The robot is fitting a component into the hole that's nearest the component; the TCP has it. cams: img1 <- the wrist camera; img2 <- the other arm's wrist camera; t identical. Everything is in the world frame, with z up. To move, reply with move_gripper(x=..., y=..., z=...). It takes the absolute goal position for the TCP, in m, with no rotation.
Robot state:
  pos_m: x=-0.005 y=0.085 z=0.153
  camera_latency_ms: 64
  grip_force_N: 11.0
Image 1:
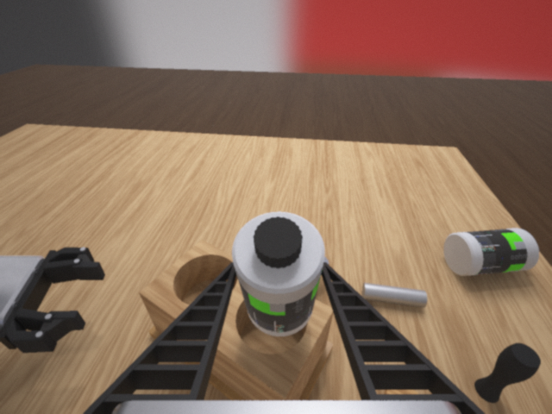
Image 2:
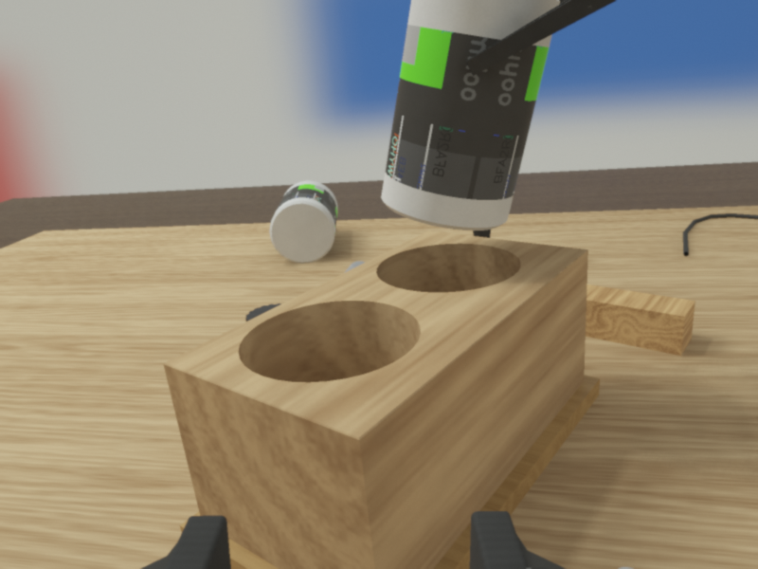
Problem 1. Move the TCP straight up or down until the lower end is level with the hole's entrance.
move_gripper(x=-0.005, y=0.085, z=0.130)
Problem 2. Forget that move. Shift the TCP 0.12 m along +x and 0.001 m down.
move_gripper(x=0.115, y=0.085, z=0.152)
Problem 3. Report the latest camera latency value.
64 ms
